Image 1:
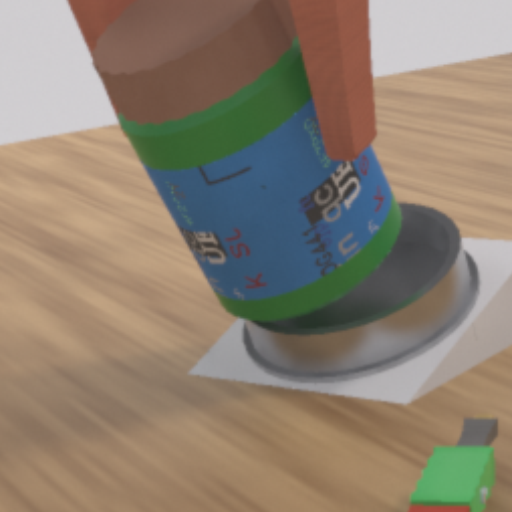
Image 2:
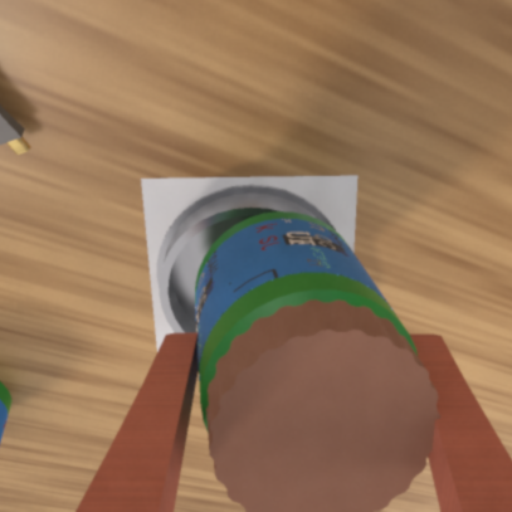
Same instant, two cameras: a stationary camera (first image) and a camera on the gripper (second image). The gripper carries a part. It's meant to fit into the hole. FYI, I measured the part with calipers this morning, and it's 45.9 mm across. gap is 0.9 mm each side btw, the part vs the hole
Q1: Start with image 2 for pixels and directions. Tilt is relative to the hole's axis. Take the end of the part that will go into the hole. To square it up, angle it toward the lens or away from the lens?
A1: Toward the lens

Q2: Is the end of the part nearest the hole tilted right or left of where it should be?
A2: left

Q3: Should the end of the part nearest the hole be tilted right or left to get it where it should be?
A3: right

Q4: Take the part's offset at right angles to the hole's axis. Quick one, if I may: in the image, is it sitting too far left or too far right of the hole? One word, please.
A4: right

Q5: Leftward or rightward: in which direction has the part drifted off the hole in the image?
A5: Rightward

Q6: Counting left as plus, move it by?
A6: 7.1 mm

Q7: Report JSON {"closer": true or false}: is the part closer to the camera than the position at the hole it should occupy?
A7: {"closer": true}
